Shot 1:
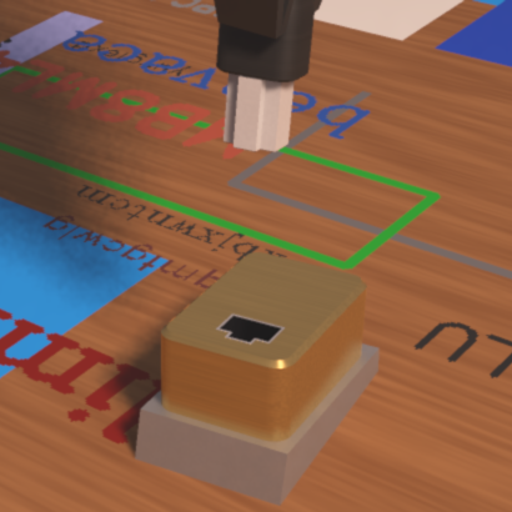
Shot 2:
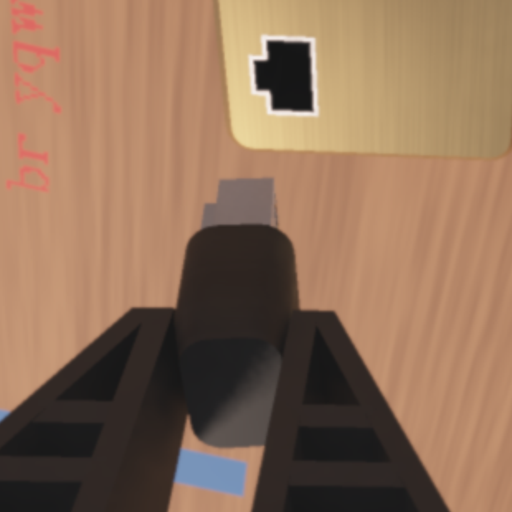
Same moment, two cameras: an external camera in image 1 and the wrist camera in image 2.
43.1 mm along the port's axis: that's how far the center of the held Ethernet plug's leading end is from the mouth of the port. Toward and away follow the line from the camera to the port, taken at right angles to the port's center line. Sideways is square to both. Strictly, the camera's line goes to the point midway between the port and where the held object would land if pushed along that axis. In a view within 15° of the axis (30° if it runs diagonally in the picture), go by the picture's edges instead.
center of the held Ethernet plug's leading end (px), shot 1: (255, 143)
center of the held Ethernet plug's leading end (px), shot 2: (251, 217)
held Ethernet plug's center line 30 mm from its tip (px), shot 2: (238, 368)

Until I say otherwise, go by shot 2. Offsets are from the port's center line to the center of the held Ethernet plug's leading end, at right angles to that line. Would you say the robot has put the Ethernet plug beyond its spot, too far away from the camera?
No

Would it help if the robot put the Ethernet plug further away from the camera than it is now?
Yes

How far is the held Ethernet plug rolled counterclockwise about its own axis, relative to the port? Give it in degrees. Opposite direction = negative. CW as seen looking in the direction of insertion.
1

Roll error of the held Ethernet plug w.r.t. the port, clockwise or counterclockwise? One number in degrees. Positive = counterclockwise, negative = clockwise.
1

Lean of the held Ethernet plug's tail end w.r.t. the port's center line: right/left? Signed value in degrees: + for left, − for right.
-6
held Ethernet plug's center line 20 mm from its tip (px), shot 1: (264, 47)
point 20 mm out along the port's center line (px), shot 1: (253, 246)
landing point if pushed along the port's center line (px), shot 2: (293, 73)
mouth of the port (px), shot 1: (250, 328)
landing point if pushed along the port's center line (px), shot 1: (249, 326)
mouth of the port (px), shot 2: (290, 76)
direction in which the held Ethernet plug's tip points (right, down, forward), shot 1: [-0.05, 0.90, 0.43]
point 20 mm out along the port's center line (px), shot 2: (272, 136)

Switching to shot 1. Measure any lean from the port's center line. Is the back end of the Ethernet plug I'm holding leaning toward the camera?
No.

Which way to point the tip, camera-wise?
Away from the camera.
